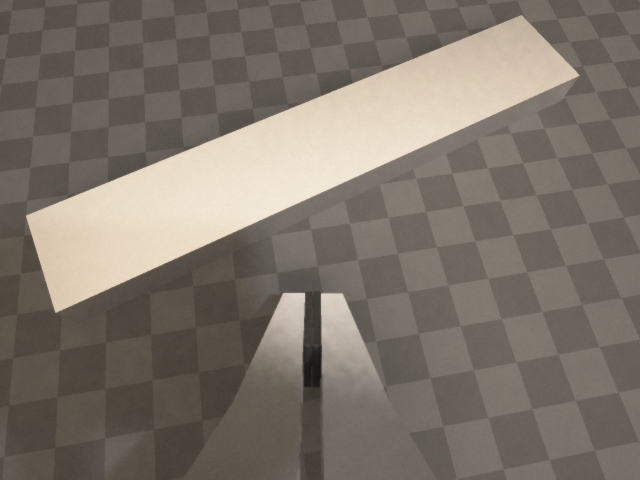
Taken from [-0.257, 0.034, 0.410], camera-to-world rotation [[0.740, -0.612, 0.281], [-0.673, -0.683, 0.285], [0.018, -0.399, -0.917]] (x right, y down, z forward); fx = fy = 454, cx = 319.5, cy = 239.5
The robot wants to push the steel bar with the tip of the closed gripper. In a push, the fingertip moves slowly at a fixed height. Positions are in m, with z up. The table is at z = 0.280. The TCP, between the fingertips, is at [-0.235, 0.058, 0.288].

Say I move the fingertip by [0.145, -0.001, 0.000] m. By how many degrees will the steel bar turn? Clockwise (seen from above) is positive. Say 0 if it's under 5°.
0
